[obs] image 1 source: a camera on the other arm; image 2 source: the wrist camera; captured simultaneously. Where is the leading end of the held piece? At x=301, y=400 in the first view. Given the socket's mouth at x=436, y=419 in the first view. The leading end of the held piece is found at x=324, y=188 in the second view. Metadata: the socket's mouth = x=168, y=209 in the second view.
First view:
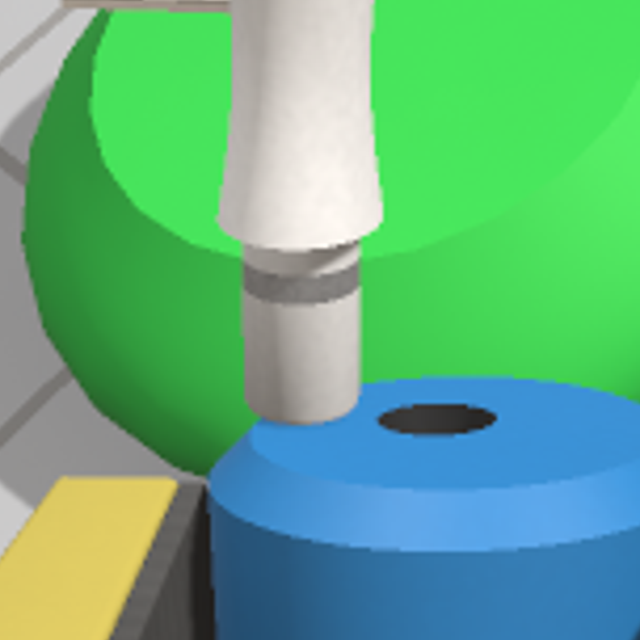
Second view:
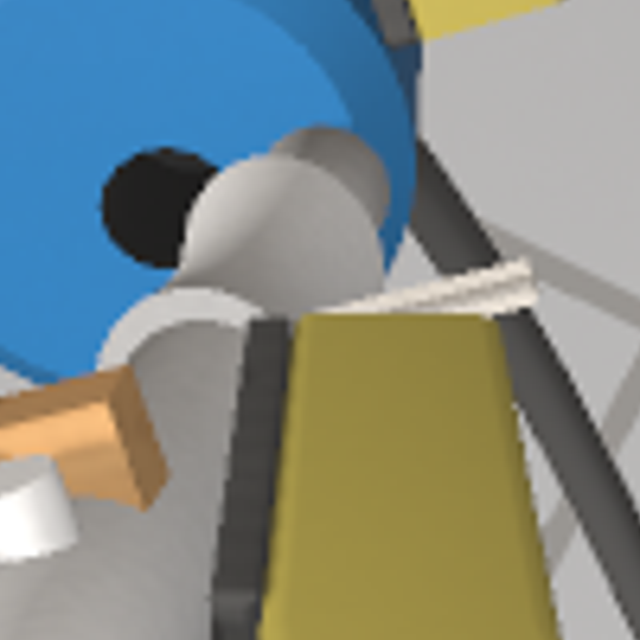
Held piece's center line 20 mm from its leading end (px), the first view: x=301, y=73
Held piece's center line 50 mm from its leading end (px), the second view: x=99, y=607
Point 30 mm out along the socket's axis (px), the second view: x=105, y=531
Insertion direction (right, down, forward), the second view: [-0.01, -0.52, 0.86]
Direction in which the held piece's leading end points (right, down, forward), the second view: [0.10, -0.37, 0.92]
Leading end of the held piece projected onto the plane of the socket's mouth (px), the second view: x=325, y=181
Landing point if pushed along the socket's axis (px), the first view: x=302, y=412
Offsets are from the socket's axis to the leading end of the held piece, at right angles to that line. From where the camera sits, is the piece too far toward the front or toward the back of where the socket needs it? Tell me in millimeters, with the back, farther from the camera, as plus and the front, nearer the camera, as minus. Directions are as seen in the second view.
-3.0 mm
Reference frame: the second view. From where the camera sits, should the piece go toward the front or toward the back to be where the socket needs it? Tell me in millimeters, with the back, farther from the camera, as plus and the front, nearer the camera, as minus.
+3.0 mm
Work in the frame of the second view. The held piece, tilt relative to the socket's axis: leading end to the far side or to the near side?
Far side
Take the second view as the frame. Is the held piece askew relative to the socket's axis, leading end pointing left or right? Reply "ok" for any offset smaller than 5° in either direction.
Right
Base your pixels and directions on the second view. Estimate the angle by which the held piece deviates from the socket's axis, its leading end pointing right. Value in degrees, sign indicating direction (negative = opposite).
8
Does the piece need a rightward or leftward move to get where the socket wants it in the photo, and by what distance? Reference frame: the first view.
Rightward, 7.9 mm
